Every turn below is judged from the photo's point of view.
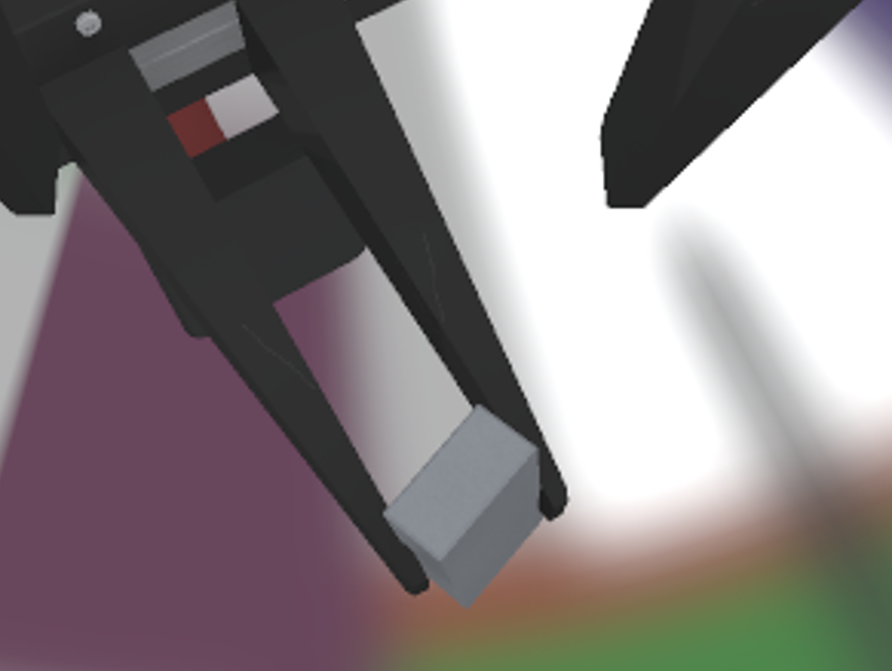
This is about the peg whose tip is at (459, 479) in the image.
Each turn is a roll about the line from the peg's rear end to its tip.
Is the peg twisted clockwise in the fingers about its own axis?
No

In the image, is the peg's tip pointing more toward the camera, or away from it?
Toward

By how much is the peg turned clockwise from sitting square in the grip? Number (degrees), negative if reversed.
-19
